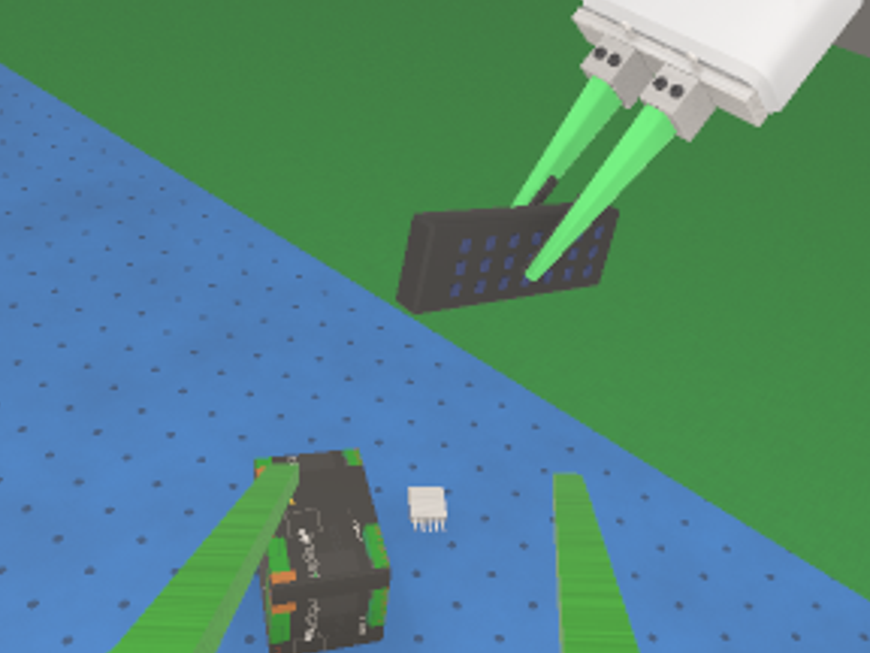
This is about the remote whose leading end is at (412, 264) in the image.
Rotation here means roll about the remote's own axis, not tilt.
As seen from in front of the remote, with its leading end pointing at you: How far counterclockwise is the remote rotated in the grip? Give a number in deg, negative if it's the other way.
4.3
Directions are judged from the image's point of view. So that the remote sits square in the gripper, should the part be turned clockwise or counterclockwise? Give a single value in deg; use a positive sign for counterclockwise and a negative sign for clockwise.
-4.3
